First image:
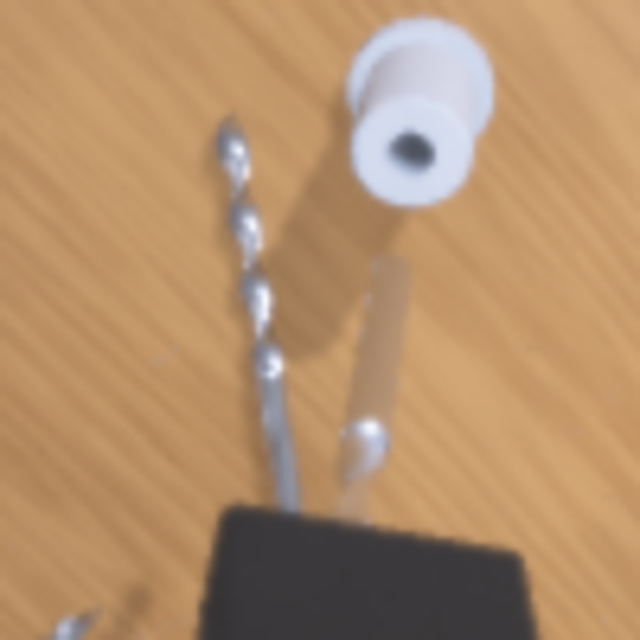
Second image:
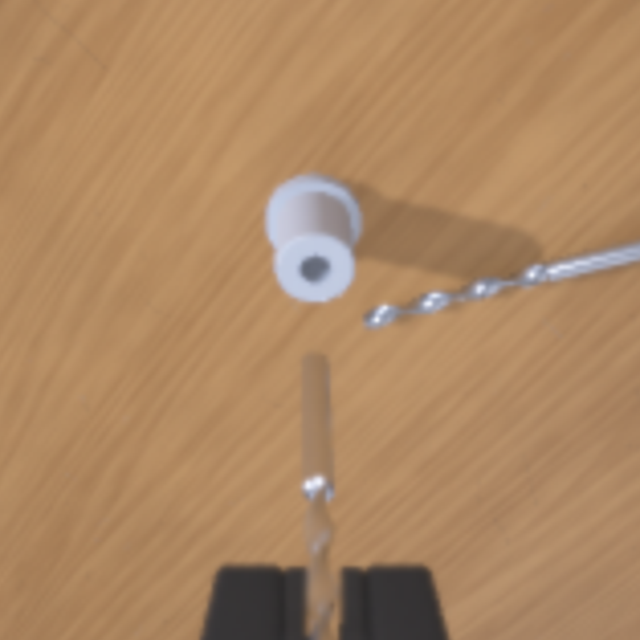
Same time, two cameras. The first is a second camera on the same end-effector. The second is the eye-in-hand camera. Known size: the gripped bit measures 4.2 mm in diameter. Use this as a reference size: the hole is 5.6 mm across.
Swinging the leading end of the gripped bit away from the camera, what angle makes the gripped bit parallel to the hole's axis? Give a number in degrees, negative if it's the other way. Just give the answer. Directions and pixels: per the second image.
0
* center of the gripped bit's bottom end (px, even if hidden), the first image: (392, 270)
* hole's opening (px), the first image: (410, 154)
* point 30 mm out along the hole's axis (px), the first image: (390, 280)
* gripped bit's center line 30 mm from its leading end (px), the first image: (365, 441)
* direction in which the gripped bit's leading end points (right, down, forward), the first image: [0.11, -0.66, 0.74]
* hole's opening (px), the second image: (315, 269)
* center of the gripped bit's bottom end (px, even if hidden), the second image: (315, 361)
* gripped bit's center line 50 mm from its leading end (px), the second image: (322, 601)
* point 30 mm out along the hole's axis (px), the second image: (319, 364)
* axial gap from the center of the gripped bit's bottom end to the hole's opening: 29.1 mm
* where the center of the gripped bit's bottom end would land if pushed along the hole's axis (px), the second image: (312, 269)
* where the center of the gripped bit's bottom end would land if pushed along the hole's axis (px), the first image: (411, 149)
